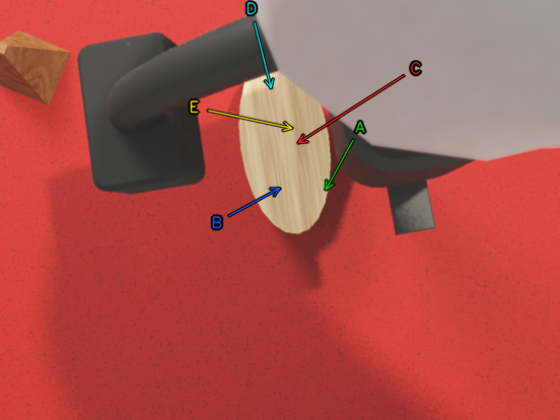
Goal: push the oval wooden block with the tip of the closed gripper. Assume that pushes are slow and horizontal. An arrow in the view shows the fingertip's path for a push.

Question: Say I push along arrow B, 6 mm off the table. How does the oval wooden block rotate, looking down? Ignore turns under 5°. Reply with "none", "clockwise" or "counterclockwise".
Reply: counterclockwise
